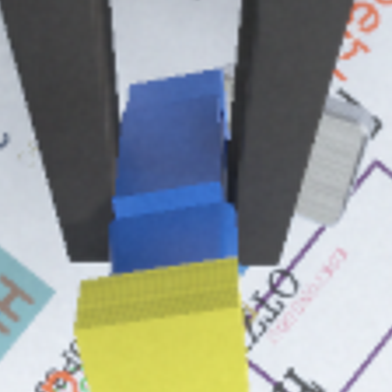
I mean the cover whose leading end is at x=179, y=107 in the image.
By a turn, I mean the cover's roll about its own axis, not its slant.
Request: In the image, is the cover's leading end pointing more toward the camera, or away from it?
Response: Away

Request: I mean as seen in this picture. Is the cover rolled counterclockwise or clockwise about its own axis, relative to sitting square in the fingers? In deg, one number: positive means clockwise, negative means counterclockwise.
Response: -10

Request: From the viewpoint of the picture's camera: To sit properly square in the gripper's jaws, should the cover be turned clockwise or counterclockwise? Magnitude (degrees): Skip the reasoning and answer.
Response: 10° clockwise
